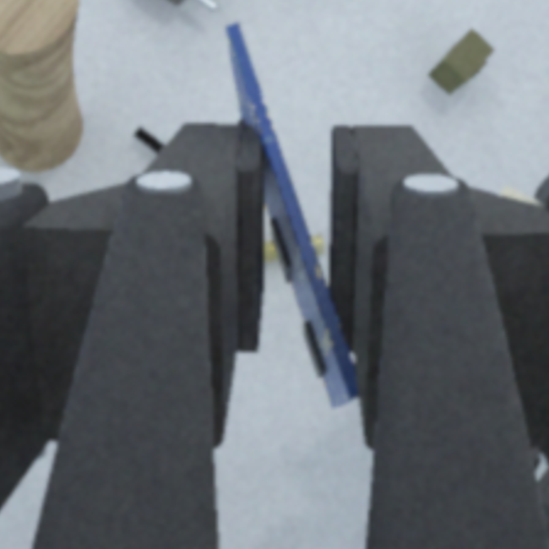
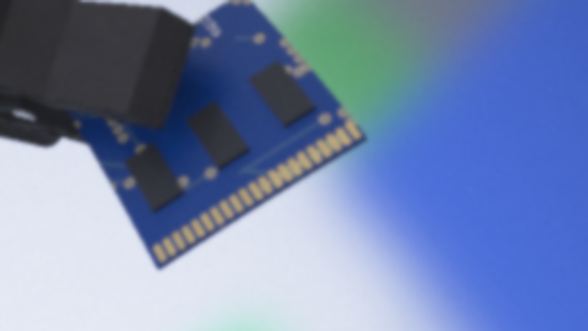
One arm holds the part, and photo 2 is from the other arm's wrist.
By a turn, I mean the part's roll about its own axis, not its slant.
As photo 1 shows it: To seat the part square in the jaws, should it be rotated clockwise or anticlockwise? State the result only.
clockwise

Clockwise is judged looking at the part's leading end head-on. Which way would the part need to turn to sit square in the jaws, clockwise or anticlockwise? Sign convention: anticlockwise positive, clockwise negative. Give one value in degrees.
18.7

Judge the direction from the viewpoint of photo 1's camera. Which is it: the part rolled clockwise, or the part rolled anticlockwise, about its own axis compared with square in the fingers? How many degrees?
18.7° anticlockwise

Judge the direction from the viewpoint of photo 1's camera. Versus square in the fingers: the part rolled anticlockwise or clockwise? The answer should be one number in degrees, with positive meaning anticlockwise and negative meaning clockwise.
18.7

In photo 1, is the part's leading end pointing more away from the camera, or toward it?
away

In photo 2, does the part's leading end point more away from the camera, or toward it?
toward
